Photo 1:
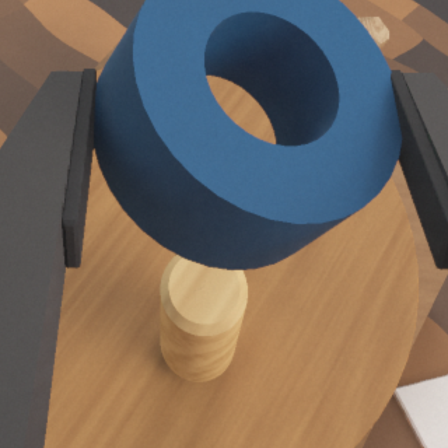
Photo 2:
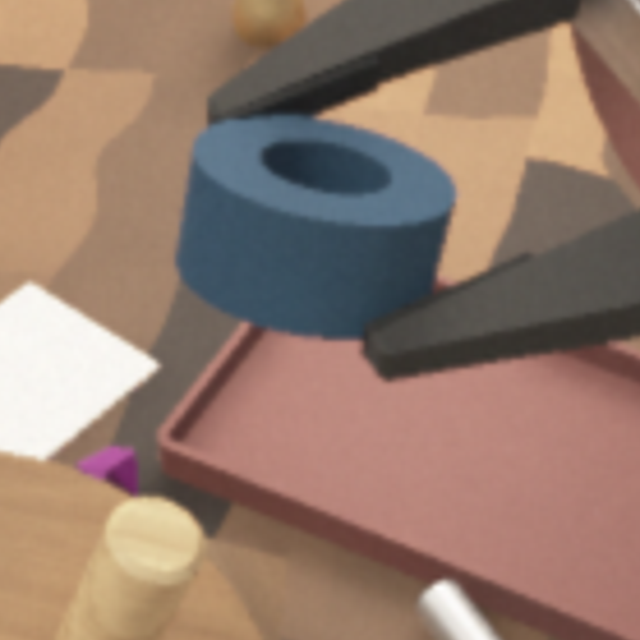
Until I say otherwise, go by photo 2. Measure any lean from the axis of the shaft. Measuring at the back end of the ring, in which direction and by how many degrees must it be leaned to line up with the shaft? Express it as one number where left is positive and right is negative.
-15°
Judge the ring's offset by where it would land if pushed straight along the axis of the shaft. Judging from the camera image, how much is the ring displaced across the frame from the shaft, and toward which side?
1.8 mm toward the right
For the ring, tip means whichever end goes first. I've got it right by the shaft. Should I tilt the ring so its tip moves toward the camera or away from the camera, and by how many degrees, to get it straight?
Tip away from the camera, 14°
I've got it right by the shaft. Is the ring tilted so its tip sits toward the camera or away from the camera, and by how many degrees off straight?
Tip toward the camera, 14°
